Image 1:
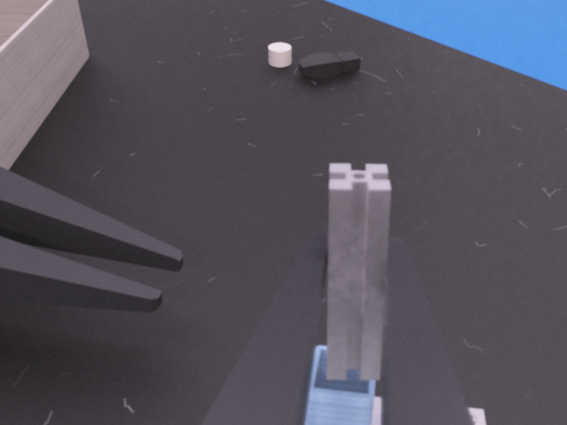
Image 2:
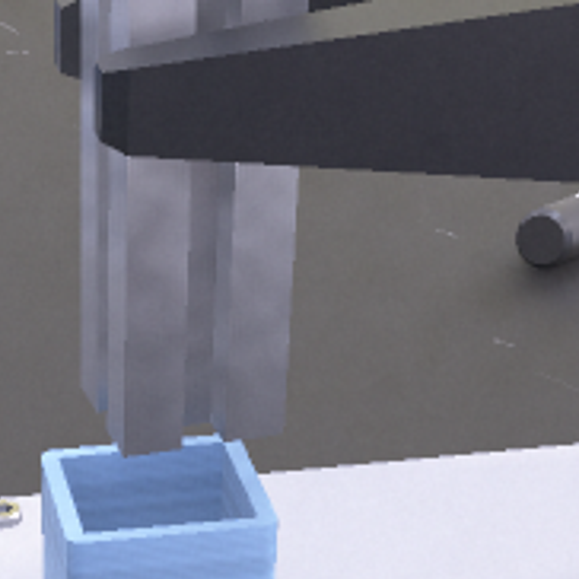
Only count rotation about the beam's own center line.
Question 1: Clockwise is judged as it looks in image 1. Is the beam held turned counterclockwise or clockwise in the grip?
counterclockwise

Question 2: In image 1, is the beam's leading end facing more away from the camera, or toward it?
away

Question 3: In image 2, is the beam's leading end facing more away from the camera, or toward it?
away
